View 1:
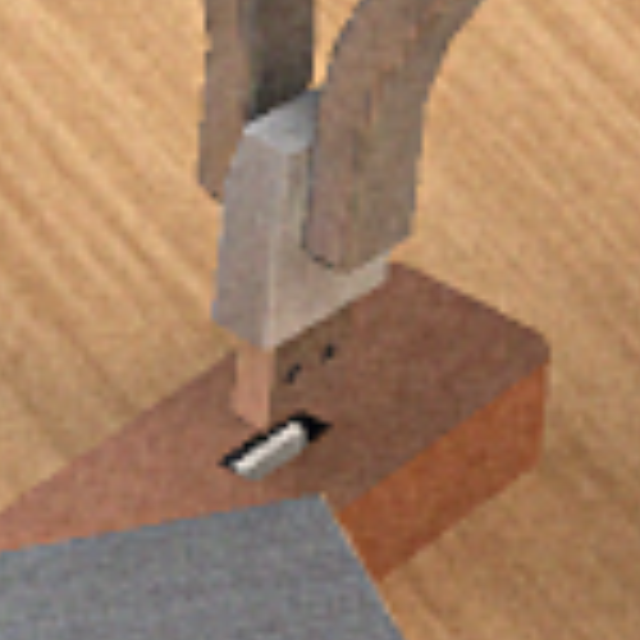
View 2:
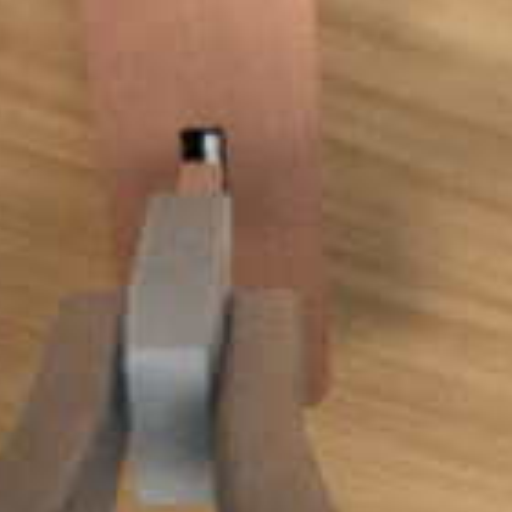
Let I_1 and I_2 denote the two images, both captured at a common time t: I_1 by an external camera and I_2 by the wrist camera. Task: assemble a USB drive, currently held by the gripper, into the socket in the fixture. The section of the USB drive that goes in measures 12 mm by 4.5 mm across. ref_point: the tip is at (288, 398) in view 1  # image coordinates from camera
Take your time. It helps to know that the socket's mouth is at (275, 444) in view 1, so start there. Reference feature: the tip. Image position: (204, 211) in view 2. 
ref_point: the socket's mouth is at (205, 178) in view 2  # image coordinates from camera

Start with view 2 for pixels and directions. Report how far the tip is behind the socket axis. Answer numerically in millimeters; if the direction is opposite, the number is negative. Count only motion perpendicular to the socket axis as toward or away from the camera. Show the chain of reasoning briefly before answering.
View 2: tip at (204, 211), socket at (205, 178)
View 1: tip at (288, 398), socket at (275, 444)
Let g be the gap along the axis, d the offset away from view 2's camera, and s the offset to the right in view 2
s ≈ 0.3 mm
In view 2 it looks 3.6 mm out along the axis: 0.45 g + 0.89 d = 3.6
In view 1 it looks 4.6 mm out along the axis: 0.8 g + 0.41 d + 0.45 s = 4.6
Solving: g = 4.7 mm, d = 1.7 mm
Final answer: 1.7
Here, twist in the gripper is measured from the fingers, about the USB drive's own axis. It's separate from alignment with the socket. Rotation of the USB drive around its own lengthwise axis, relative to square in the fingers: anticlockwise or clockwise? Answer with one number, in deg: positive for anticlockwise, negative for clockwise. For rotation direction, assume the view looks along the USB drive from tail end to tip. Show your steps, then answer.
Across its tip, its midline runs from (183, 211) to (225, 211)
Square in the fingers, that would run from (183, 211) to (225, 211)
So it's rolled about 0°
Final answer: 0
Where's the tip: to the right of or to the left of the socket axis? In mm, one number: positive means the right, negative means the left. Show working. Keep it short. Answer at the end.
Tip at (204, 211), socket at (205, 178)
Gap along the axis ≈ 4.7 mm
Pushed straight in, it lands at (206, 191)
Its miss has a component of 2.6 px to the right
Scale that way ≈ 8.91 px/mm
Offset = 2.6 / 8.91 = 0.3 mm
Final answer: 0.3
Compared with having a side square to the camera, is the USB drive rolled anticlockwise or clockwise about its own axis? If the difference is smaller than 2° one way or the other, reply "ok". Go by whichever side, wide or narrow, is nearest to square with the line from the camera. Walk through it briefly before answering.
Across its tip, its midline runs from (183, 211) to (225, 211)
Square to the camera, that would run from (184, 208) to (225, 214)
So it's rolled about 10° anticlockwise
Final answer: anticlockwise
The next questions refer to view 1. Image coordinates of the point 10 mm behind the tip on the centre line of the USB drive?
(297, 317)
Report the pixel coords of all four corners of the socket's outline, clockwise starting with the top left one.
(216, 462), (295, 406), (334, 426), (254, 482)
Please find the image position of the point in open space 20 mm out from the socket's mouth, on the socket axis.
(285, 281)
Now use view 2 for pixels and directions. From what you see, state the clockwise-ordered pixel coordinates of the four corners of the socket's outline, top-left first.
(178, 128), (223, 126), (231, 225), (188, 227)
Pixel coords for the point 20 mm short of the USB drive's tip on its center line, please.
(187, 320)
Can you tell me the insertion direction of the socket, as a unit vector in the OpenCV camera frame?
[-0.03, -0.39, 0.92]
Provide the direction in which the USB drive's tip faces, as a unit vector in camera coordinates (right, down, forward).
[0.00, -0.41, 0.91]
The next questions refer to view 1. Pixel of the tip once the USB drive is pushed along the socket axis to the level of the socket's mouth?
(286, 436)
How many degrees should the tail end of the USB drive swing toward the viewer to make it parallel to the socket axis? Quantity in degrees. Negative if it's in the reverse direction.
0
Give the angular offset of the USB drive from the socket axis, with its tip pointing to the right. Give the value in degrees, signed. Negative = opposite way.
-2
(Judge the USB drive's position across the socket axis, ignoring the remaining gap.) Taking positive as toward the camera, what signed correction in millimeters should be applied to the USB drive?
+1.4 mm
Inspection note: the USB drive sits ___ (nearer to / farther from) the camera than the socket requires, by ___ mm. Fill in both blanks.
Farther from, 1.4 mm
